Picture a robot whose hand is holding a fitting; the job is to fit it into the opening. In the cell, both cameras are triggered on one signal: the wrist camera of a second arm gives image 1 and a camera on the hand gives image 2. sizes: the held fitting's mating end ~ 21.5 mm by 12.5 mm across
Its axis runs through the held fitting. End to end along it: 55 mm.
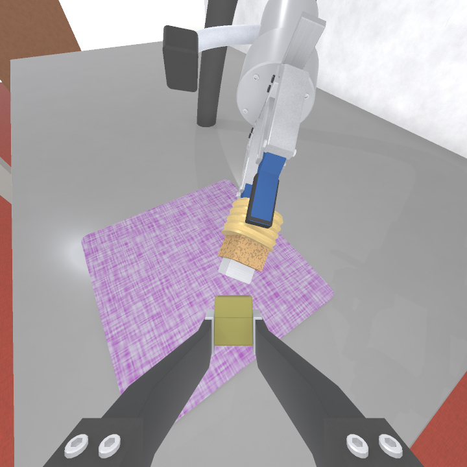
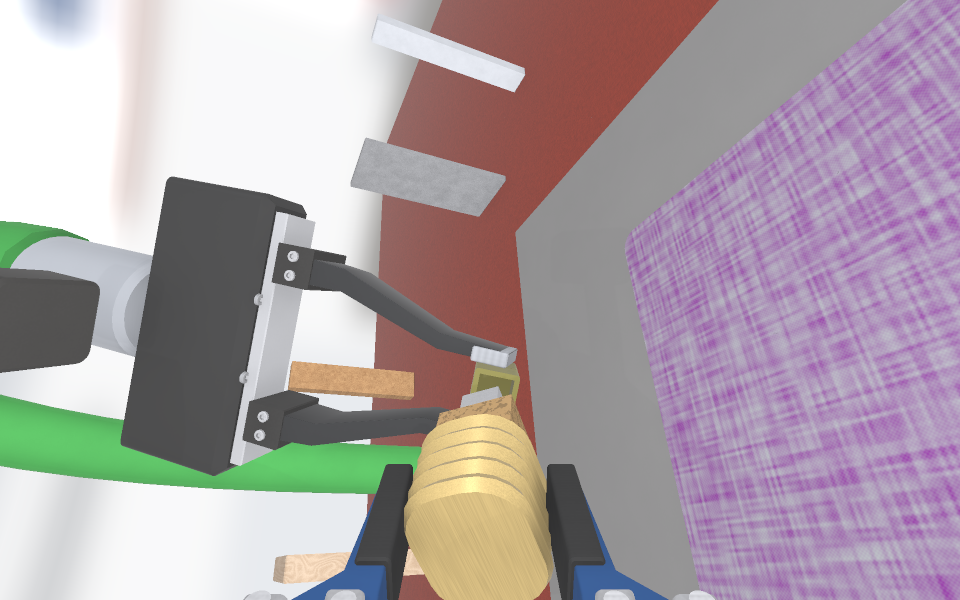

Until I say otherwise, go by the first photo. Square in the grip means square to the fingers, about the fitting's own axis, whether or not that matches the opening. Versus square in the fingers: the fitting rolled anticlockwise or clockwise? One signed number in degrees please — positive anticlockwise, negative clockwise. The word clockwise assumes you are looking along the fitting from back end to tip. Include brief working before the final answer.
Across its tip, its midline runs from (221, 273) to (244, 282)
Square in the fingers, that would run from (220, 273) to (246, 283)
So it's rolled about 20° anticlockwise
=> +20
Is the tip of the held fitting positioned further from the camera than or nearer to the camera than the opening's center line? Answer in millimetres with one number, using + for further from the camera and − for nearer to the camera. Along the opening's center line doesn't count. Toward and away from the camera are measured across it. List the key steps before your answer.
The first photo: tip at (233, 278), opening at (233, 296)
The second photo: tip at (491, 415), opening at (491, 406)
Let g be the gap along the axis, d the offset away from the first photo's camera, and s the offset to the right in the first photo
s ≈ 0.0 mm
In the first photo it looks 12.4 mm out along the axis: 1.0 g + 0.09 d = 12.4
In the second photo it looks 0.0 mm across the axis (right is positive): 0.97 d - 0.22 s = 0.0
Solving: g = 12.4 mm, d = 0.0 mm
=> 0.0
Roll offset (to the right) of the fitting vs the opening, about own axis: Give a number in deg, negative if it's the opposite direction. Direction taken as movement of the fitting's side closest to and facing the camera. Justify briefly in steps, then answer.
Across its tip, its midline runs from (221, 273) to (244, 282)
Matched to the opening, that would run from (220, 273) to (246, 283)
So it's rolled about 31° to the right
=> +31
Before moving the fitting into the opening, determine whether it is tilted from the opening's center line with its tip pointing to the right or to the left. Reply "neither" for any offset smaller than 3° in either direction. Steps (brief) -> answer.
Tip at (233, 278)
30 mm back along its center line: (247, 239)
If it were straight, that would be at (233, 237)
The difference has a component of 14.2 px to the right
At about 1.33 px/mm, that's 14.2 / 1.33 = 10.7 mm
Its back end leans asin(10.7 / 30) = 21° that way, so its tip points to the left
=> left
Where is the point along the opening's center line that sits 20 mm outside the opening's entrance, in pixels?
(233, 267)
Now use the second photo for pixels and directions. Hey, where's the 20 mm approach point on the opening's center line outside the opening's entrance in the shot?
(491, 421)
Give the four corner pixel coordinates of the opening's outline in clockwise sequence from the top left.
(479, 373), (514, 380), (502, 439), (468, 431)
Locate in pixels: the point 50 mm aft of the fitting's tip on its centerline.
(479, 537)
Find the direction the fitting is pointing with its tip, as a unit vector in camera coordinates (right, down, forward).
[0.08, -0.38, 0.92]
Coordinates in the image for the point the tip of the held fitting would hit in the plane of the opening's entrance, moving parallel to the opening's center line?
(491, 406)
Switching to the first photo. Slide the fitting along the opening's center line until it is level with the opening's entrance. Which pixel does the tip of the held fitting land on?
(233, 296)
